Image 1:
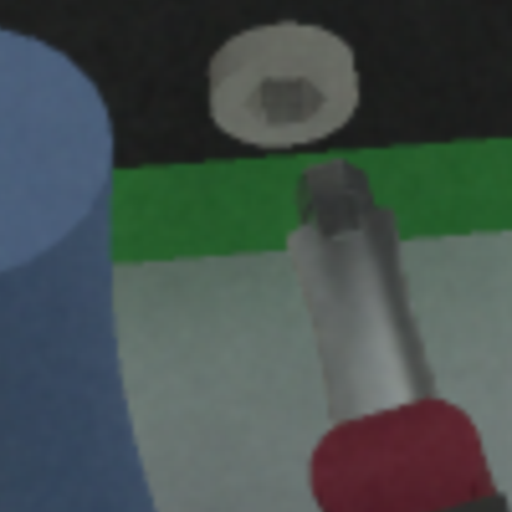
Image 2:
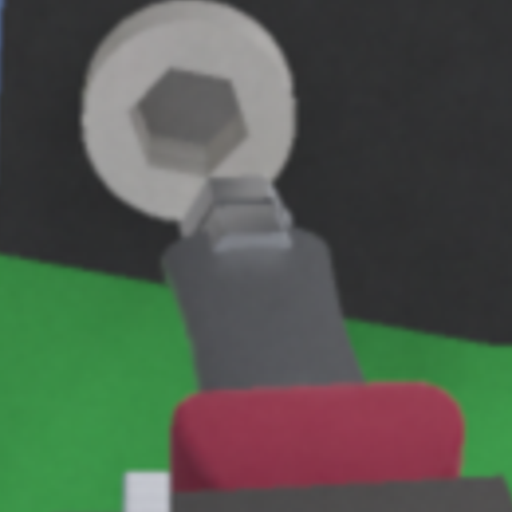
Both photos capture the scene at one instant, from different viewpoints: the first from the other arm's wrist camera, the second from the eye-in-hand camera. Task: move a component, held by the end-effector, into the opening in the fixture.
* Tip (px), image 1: (329, 180)
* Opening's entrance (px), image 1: (284, 102)
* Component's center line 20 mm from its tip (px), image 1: (370, 349)
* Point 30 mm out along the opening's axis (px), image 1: (312, 358)
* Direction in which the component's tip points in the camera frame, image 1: [-0.23, -0.76, 0.61]
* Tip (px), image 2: (234, 218)
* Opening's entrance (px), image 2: (188, 123)
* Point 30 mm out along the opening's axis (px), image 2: (193, 328)
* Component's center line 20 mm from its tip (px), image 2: (275, 369)
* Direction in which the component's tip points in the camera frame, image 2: [-0.10, -0.59, 0.80]
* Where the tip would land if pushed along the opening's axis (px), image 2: (231, 169)
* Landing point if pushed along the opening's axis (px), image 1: (321, 115)
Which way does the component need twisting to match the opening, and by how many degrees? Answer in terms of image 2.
Clockwise, 12°
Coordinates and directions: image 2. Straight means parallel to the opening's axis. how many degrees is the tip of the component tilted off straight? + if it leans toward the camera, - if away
+2°
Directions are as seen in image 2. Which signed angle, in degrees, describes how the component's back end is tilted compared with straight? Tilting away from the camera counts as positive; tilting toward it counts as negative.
+2°
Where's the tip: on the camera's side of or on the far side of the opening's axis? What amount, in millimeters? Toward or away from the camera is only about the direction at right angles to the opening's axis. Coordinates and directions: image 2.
3.6 mm to the far side
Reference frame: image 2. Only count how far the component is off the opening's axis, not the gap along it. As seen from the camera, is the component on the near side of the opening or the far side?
far
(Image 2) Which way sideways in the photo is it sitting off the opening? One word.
right
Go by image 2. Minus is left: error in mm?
2.9 mm
